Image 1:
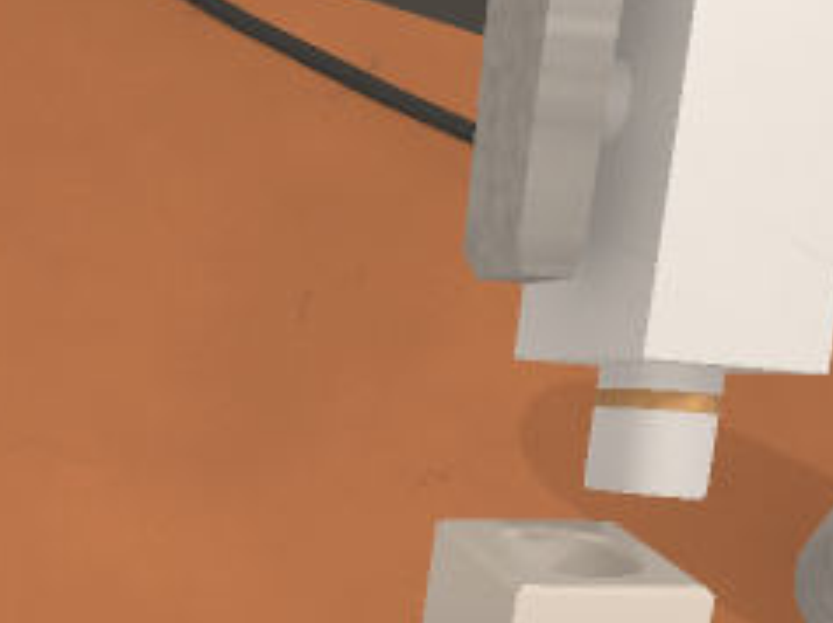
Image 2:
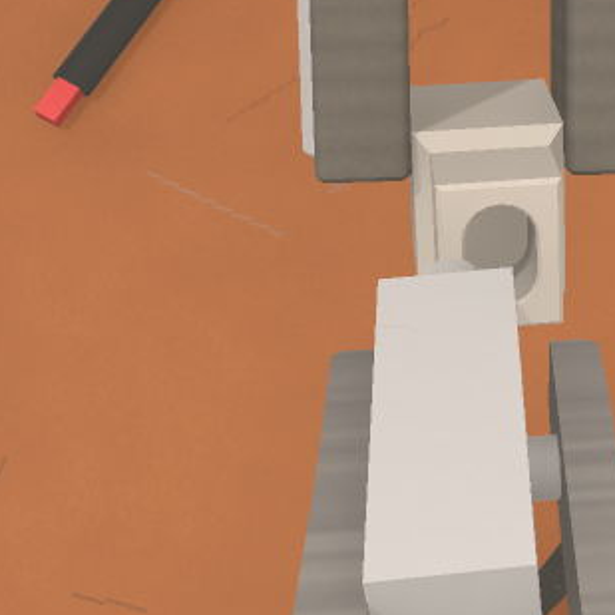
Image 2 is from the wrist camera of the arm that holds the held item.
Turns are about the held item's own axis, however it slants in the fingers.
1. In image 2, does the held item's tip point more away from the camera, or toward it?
away
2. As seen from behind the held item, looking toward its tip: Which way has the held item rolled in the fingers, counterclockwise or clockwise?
counterclockwise
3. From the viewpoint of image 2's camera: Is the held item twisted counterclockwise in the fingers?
yes
